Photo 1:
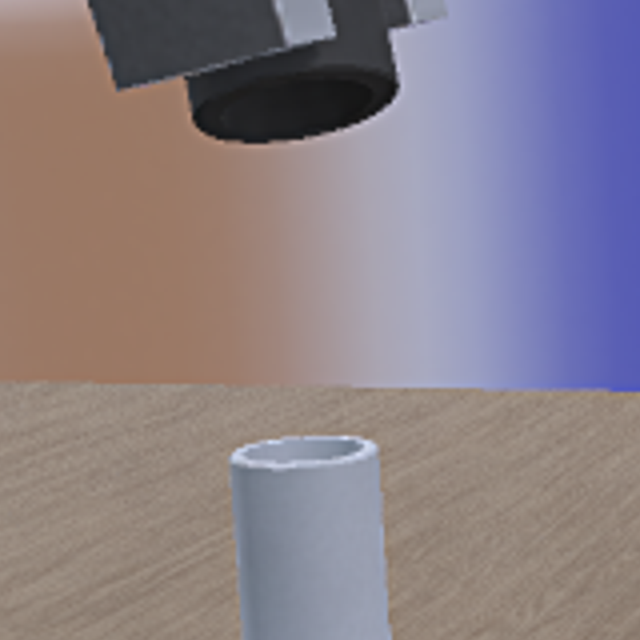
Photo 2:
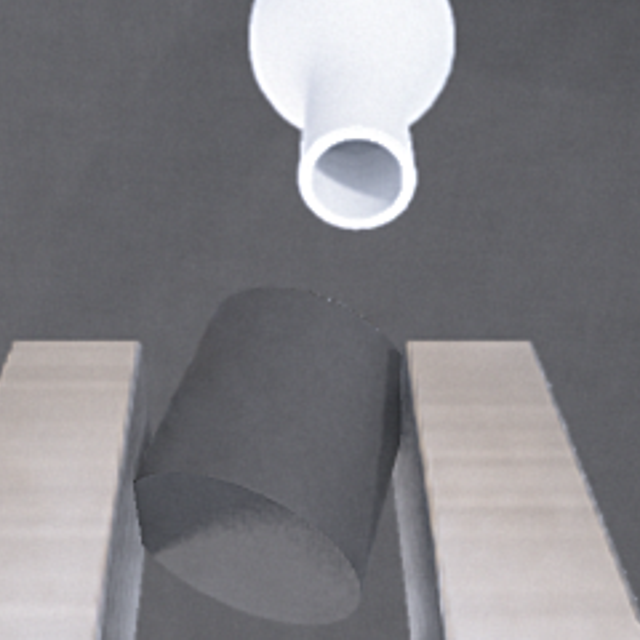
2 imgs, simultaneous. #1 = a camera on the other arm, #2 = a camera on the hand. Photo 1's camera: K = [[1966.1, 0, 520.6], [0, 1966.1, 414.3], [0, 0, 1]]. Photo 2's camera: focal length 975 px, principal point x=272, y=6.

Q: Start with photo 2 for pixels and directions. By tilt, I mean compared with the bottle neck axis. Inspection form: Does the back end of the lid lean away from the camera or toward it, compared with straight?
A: The back end leans 13.9° away from the camera.
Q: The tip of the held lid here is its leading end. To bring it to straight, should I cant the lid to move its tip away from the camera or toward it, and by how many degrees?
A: Tip away from the camera, 13.9°
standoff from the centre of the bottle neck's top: 0.0280 m
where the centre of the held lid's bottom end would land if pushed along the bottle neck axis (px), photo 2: x=314, y=181
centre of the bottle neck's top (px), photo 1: x=303, y=450
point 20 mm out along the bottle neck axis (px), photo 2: x=362, y=295
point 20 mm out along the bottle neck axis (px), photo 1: x=287, y=209
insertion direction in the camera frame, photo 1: [0.05, 0.98, 0.18]
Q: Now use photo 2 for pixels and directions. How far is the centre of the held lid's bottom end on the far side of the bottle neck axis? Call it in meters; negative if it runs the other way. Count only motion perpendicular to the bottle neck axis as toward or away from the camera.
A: 0.0002
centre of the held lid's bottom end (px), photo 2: x=308, y=359
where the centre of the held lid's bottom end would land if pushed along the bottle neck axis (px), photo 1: x=319, y=439
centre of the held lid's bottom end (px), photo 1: x=297, y=108
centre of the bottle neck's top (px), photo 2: x=357, y=179
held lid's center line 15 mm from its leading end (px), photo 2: x=243, y=537
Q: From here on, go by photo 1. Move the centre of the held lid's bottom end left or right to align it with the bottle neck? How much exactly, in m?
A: left, 0.0014 m
